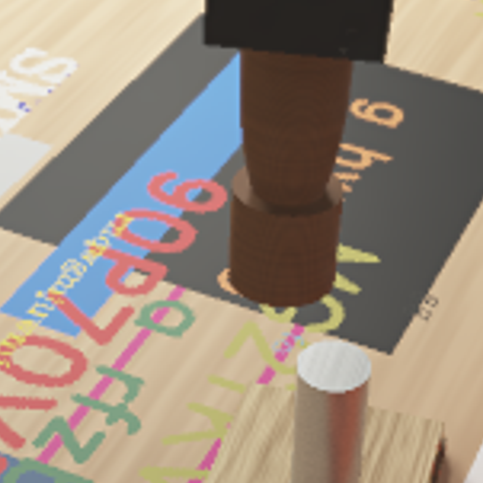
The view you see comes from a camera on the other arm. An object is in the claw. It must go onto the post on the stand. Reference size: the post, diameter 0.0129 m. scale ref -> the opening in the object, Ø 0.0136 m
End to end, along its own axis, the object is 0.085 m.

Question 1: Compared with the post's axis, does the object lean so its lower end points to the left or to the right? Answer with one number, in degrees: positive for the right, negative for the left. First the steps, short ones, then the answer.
Lower end at [281, 277]
30 mm back along its center line: [292, 116]
If it were straight, that would be at [288, 125]
The difference has a component of 3.9 px to the right
At about 6.61 px/mm, that's 3.9 / 6.61 = 0.6 mm
Its back end leans asin(0.6 / 30) = 1° that way, so its lower end points to the left
Final answer: -1
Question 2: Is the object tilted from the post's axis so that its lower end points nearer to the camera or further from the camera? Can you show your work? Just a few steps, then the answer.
If it were straight, the object would be seen about 50° from end-on
It's seen about 55° from end-on
Its back end leans 55 - 50 = 5° further from the camera, so its lower end points nearer to the camera
Final answer: nearer
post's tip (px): [334, 365]
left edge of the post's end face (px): [296, 363]
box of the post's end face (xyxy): [296, 340, 371, 391]
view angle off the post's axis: 47°
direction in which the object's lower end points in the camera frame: [-0.11, 0.81, 0.57]
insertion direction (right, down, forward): [-0.10, 0.76, 0.65]
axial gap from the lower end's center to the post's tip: 19.5 mm
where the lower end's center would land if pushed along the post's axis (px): [277, 364]
